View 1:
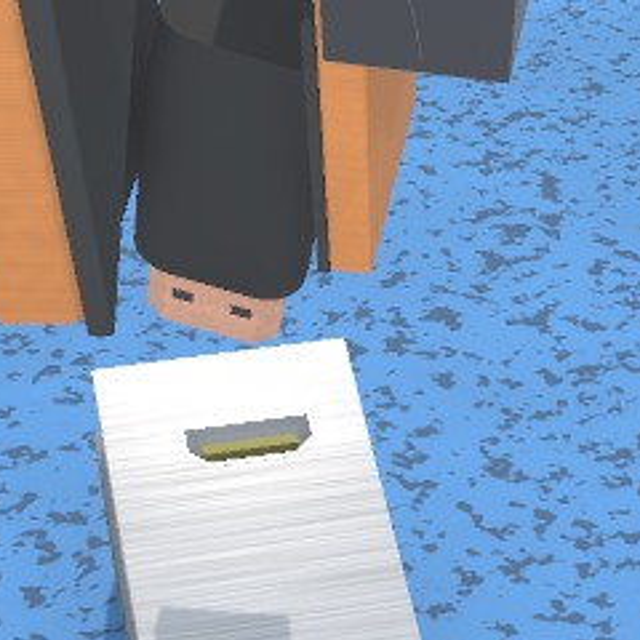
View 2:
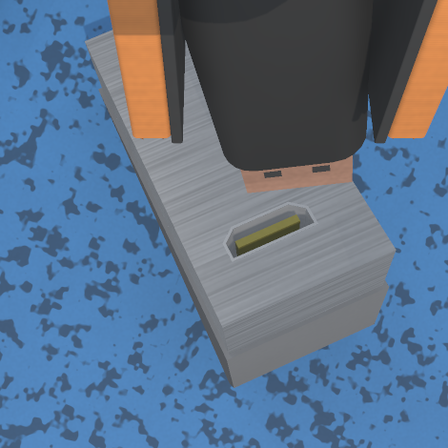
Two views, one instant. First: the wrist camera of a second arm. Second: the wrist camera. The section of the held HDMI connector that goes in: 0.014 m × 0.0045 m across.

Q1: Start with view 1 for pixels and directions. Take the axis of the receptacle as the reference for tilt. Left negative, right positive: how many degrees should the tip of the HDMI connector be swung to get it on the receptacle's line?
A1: 7°

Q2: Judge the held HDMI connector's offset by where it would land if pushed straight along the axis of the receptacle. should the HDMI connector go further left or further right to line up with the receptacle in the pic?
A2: further right

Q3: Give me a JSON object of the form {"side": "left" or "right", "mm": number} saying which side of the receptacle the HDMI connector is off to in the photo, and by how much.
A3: {"side": "left", "mm": 3.9}

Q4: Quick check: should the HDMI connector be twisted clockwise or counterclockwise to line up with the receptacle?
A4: counterclockwise

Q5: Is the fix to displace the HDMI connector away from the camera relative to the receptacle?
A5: No

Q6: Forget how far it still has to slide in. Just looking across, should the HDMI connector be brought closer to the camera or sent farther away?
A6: closer
